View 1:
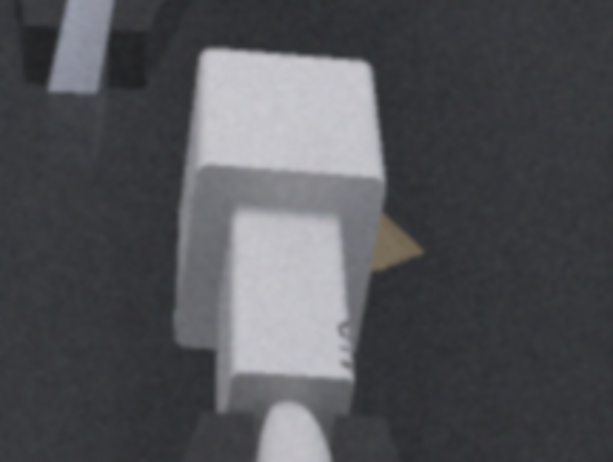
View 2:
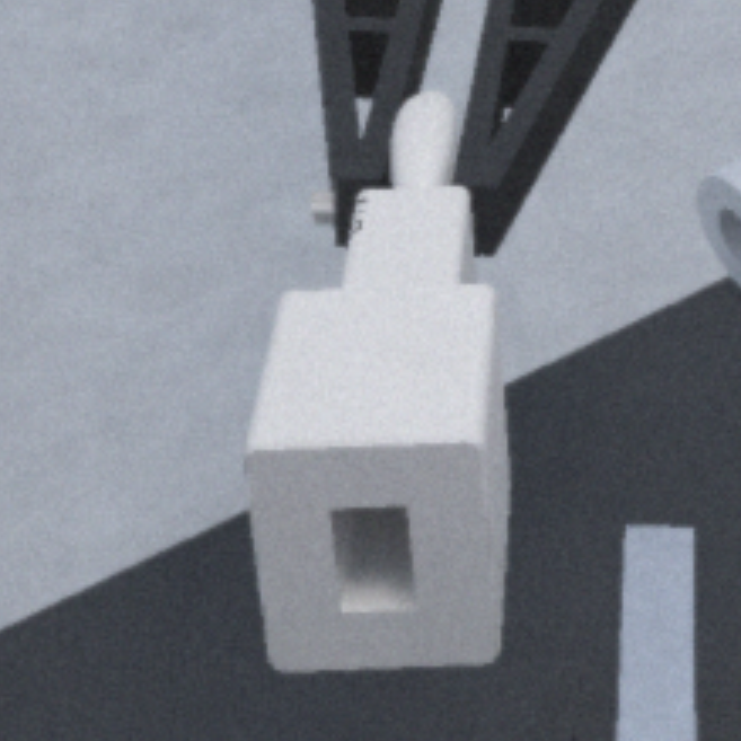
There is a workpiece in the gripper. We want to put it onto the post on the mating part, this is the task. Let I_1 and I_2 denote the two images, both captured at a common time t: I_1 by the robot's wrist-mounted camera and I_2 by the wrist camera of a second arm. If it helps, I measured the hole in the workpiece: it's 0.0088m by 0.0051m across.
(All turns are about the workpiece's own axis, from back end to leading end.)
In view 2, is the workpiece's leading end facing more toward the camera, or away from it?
Toward

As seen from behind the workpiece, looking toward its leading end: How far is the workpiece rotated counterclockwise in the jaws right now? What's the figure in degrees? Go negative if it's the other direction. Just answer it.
-5.0

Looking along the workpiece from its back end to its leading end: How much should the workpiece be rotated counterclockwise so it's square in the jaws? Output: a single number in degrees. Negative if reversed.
5.0

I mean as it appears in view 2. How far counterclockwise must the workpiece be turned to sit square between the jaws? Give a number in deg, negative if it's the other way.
-5.0
